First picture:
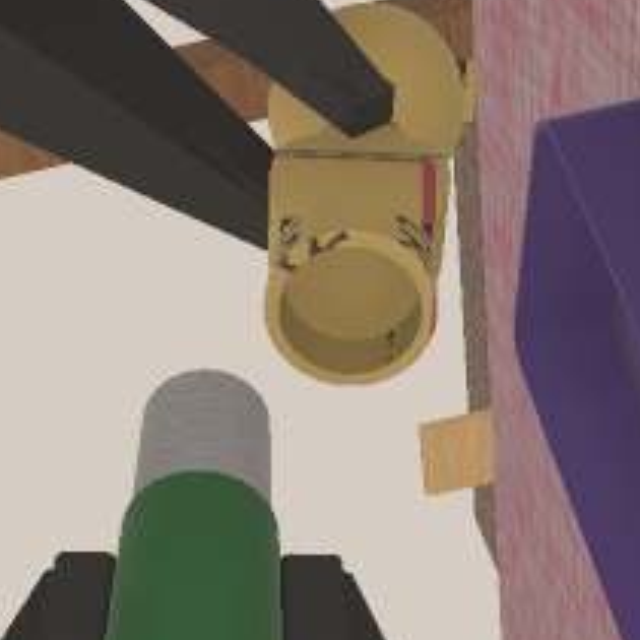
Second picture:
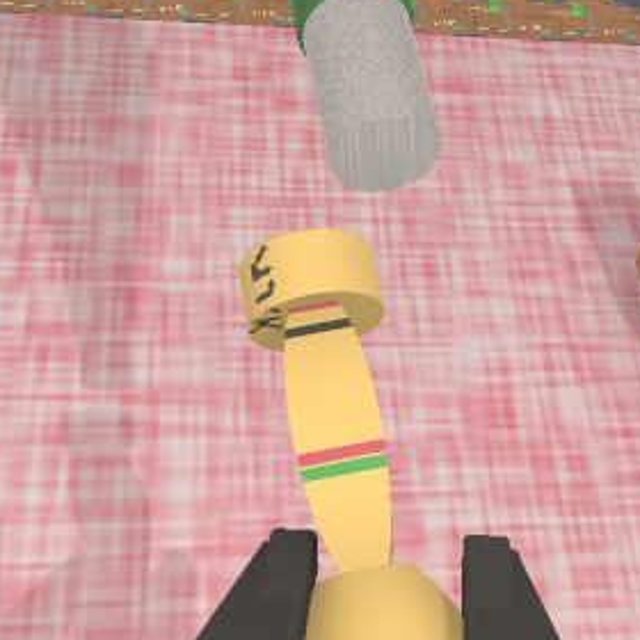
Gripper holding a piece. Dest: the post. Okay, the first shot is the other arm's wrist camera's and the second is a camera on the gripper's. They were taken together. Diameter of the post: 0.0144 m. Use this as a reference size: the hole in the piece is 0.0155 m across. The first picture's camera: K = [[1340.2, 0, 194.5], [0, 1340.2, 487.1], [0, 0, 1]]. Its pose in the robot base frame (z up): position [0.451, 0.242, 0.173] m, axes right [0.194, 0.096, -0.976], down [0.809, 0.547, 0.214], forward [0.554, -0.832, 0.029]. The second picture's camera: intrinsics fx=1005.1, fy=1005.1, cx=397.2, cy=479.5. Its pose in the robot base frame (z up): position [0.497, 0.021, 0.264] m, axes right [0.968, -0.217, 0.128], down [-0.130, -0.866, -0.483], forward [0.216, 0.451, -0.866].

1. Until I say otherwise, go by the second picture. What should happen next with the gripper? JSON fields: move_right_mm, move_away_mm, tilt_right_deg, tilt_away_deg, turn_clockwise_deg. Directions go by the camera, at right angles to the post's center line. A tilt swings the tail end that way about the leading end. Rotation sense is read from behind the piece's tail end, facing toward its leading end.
{"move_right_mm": 13.3, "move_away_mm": -14.9, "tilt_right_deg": 1, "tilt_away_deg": -5, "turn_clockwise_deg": 0}
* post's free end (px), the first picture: [206, 425]
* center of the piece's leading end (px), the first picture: [349, 312]
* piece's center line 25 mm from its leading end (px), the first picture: [357, 218]
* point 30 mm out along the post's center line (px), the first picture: [213, 302]
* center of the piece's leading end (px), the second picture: [305, 262]
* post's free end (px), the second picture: [386, 155]
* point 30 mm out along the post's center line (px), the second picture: [436, 366]
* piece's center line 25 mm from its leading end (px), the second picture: [338, 431]
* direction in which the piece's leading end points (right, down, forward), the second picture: [-0.19, -0.95, 0.24]
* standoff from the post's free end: 3.2 mm
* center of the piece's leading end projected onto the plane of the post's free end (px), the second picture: [301, 242]
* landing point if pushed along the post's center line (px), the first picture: [351, 326]
